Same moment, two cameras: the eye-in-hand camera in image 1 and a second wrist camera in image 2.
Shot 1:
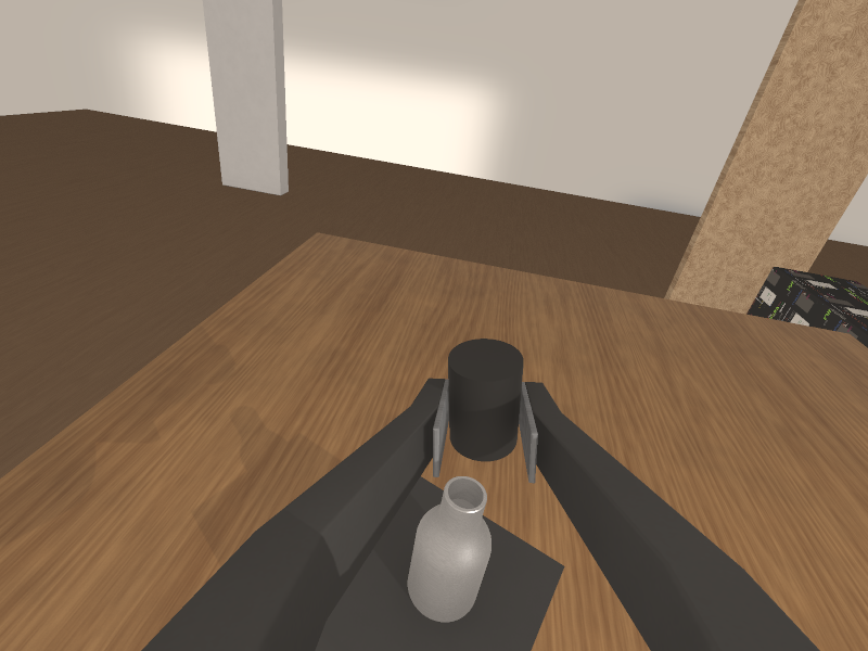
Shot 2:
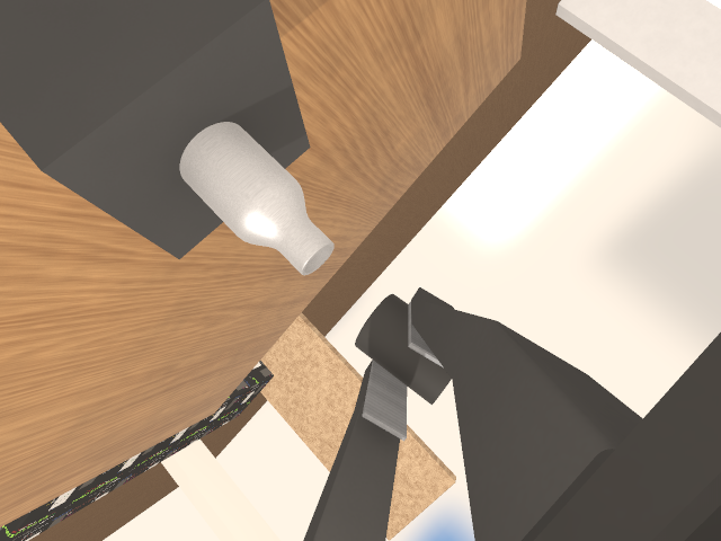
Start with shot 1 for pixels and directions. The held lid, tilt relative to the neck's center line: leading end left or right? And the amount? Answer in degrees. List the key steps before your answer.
Leading end at (483, 436)
20 mm back along its center line: (484, 384)
If it were straight, that would be at (496, 385)
The difference has a component of 11.7 px left
At about 3.59 px/mm, that's 11.7 / 3.59 = 3.3 mm
Its tail end leans asin(3.3 / 20) = 9° that way, so its leading end points right
So: Right, 9 degrees
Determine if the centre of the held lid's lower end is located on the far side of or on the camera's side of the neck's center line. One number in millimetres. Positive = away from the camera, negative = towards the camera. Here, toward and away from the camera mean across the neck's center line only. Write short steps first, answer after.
Shot 1: leading end at (483, 436), neck at (465, 493)
Shot 2: leading end at (374, 319), neck at (318, 259)
Let g be the gap along the axis, d the offset away from shot 1's camera, and s the offset to the right in shot 1
s ≈ 0.8 mm
In shot 1 it looks 17.1 mm out along the axis: 0.64 g + 0.77 d = 17.1
In shot 2 it looks 25.9 mm out along the axis: 0.95 g + 0.3 d + 0.06 s = 25.9
Solving: g = 27.4 mm, d = -0.6 mm
So: -0.6
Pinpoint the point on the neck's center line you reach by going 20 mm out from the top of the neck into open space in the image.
(476, 451)
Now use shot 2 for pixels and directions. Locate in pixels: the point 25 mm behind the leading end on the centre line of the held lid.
(440, 368)
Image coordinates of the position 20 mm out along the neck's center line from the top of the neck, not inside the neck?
(360, 301)
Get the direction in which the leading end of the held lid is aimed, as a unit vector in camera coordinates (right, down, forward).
[-0.79, -0.55, 0.27]
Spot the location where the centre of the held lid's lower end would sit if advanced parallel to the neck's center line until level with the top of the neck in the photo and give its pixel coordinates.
(316, 261)
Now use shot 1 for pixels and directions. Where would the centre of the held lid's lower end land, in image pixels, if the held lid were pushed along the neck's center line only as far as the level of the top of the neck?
(467, 495)
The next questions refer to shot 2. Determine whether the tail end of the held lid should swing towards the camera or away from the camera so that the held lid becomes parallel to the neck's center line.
Away
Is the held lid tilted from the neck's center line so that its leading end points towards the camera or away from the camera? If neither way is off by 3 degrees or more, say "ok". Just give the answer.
Away
